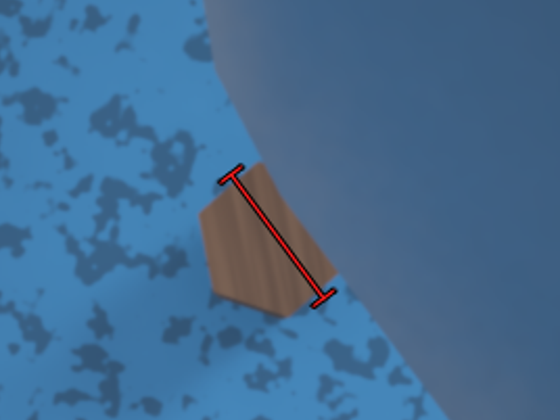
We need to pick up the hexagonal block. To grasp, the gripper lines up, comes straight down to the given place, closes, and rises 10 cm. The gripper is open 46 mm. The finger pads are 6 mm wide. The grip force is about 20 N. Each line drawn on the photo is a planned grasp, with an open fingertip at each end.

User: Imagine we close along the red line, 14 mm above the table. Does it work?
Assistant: Yes.
